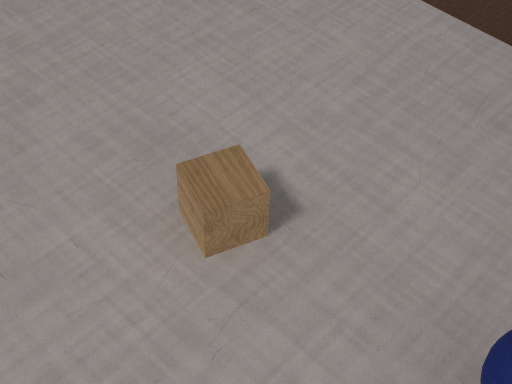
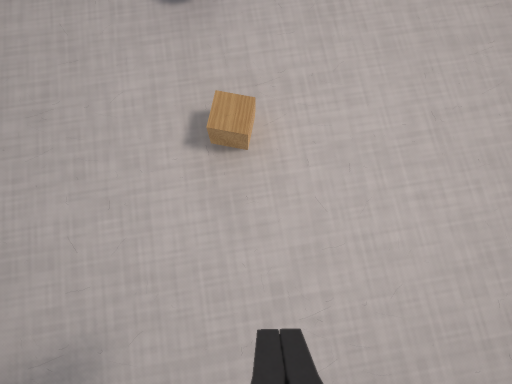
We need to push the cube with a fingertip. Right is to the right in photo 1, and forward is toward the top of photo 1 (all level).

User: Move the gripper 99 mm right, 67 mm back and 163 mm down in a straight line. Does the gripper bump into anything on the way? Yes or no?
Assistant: No
